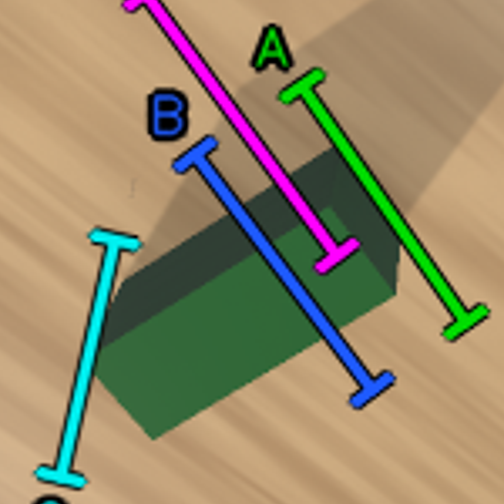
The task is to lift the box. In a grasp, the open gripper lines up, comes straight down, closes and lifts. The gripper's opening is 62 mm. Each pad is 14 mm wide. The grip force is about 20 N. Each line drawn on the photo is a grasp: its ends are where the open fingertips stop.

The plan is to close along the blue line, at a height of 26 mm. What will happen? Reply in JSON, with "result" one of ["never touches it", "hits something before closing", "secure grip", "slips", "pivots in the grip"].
{"result": "secure grip"}
